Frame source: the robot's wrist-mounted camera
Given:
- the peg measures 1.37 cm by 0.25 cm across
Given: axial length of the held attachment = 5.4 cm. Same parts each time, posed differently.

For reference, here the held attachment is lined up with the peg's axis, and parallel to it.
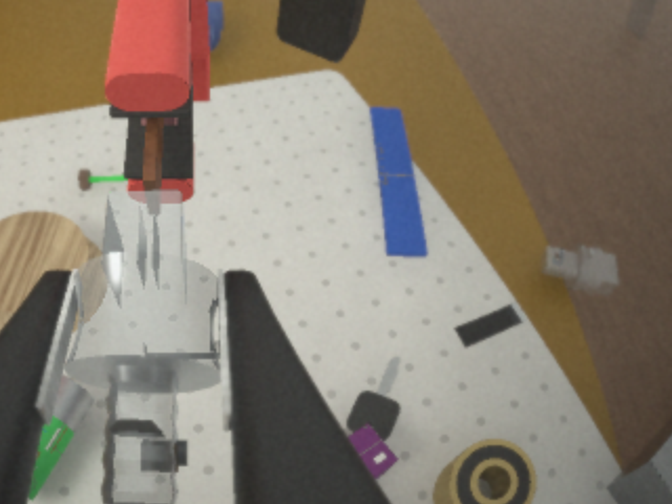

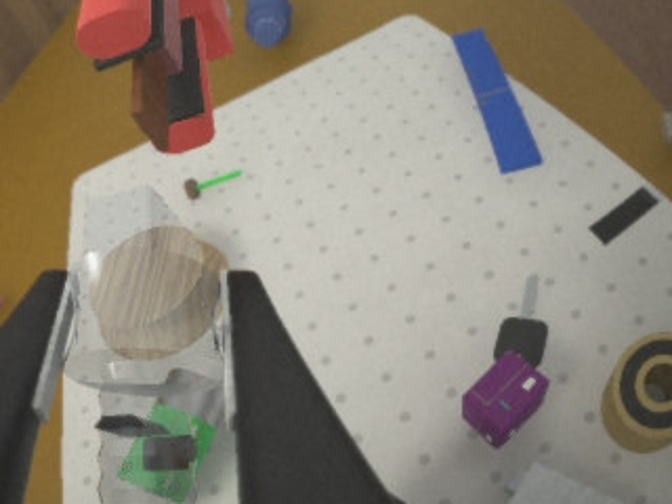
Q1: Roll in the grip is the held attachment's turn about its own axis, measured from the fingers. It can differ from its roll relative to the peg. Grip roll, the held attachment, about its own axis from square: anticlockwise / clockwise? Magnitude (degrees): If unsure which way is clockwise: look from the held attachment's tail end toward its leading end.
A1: anticlockwise, 21°
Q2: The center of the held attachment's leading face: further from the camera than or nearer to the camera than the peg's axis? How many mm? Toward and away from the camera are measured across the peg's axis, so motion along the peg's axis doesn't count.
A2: further, 7.2 mm
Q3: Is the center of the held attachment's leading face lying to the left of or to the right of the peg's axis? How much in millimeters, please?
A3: left, 1.0 mm
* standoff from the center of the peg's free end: 18.7 mm

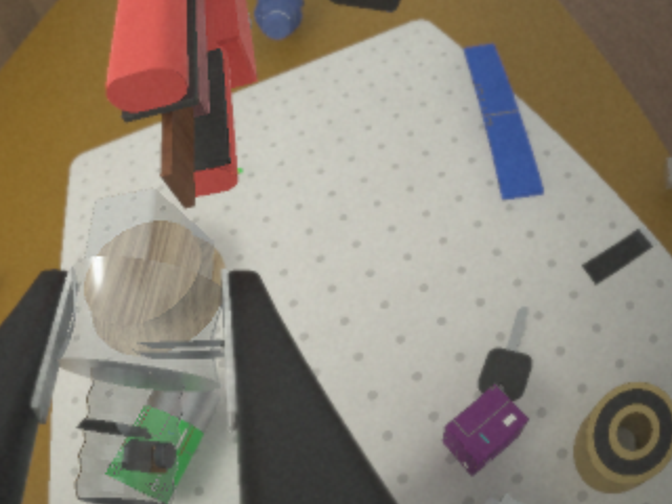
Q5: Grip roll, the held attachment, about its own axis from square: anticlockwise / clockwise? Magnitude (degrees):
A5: anticlockwise, 26°
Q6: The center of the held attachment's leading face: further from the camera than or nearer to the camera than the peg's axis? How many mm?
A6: nearer, 0.6 mm
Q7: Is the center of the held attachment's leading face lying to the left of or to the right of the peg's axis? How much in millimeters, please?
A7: left, 4.0 mm
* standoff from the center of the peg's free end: 7.4 mm

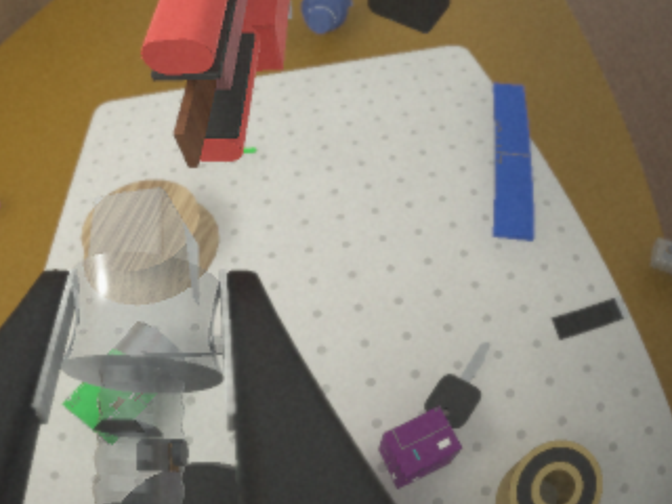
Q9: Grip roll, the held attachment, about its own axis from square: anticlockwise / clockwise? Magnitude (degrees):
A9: anticlockwise, 14°
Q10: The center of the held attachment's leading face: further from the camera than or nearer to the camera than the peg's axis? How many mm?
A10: nearer, 5.9 mm
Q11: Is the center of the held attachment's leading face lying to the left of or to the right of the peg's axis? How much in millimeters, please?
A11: left, 3.7 mm
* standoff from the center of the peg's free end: 22.3 mm

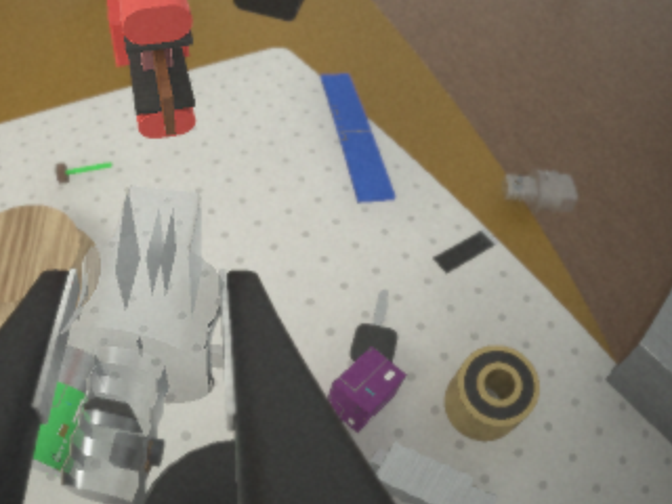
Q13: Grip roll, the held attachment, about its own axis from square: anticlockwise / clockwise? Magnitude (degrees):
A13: 0°
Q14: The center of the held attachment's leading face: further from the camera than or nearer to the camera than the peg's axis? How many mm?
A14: nearer, 1.7 mm
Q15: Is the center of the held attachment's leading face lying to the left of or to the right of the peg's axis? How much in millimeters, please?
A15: left, 4.6 mm
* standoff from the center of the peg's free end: 31.2 mm

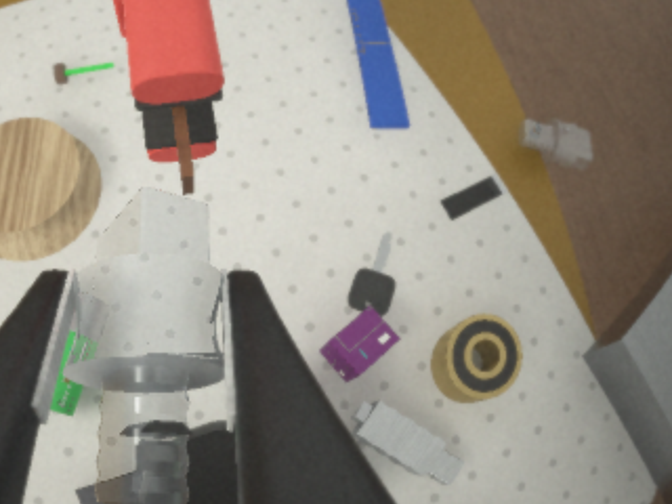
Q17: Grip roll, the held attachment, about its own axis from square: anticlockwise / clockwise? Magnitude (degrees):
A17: clockwise, 30°
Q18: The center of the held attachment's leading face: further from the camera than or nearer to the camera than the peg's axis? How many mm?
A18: further, 1.7 mm
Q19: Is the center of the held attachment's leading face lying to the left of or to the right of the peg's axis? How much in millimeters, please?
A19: left, 8.7 mm
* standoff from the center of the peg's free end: 6.3 mm
